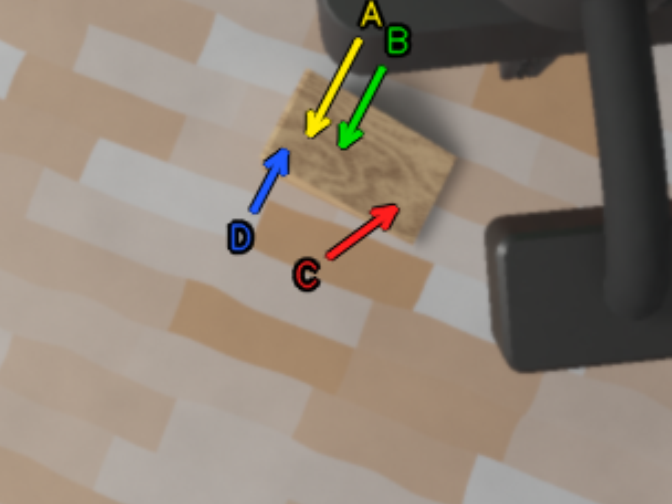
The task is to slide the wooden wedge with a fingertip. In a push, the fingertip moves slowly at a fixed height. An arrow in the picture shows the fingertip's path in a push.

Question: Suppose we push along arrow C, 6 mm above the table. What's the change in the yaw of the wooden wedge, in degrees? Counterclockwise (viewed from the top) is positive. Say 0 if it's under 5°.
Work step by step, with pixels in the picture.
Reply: The push goes from [330, 256] to [393, 209].
In the picture, it goes mostly right.
The center of mass is at [339, 149].
The push's line passes below the center of mass.
Pushing right, below the center of mass, turns it counterclockwise.
Answer: 24
